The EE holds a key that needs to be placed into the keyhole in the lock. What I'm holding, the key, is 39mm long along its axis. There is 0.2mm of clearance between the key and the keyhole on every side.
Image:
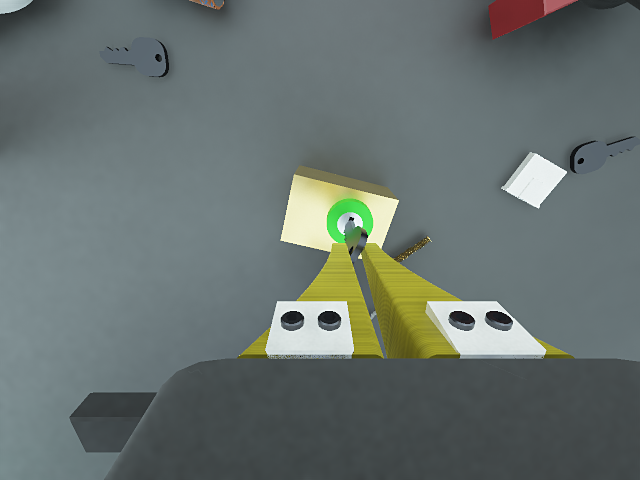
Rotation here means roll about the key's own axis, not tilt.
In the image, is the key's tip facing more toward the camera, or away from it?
away
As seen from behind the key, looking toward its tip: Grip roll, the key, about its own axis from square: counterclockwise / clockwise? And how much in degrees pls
clockwise, 29°
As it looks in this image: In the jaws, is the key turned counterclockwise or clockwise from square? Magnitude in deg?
clockwise, 29°
